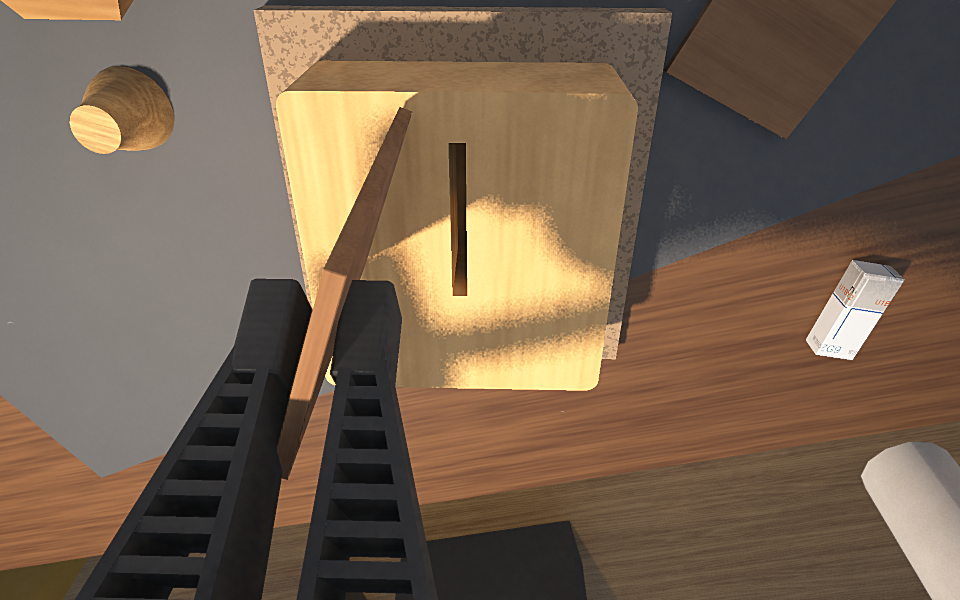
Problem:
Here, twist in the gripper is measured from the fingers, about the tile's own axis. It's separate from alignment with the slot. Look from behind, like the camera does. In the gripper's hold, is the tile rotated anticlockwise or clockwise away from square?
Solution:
It's rotated clockwise by 20 degrees.

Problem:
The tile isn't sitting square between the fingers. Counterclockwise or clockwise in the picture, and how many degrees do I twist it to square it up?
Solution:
Counterclockwise, 20°

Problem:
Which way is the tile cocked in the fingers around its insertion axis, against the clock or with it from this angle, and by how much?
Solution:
With the clock, 20°

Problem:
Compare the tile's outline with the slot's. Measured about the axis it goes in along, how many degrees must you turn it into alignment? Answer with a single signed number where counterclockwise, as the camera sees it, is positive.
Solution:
+20 degrees

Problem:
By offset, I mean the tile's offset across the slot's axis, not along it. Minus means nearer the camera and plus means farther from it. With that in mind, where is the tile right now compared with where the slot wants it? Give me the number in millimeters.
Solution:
-6 mm

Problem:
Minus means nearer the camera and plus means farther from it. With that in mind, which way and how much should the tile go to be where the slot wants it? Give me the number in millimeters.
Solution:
+6 mm

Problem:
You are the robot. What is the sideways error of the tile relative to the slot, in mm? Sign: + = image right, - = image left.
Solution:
-26 mm

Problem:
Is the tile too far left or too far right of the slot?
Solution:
left

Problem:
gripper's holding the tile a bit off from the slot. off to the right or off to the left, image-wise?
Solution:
to the left
